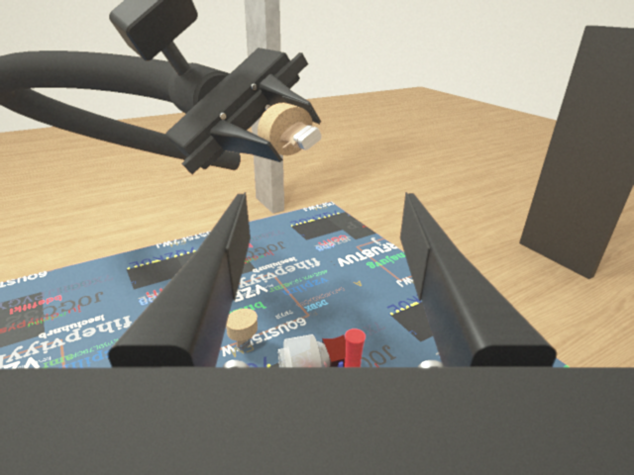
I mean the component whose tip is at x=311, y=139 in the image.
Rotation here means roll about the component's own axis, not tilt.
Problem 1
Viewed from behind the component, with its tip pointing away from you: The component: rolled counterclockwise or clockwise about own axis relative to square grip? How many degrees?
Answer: 8 deg counterclockwise
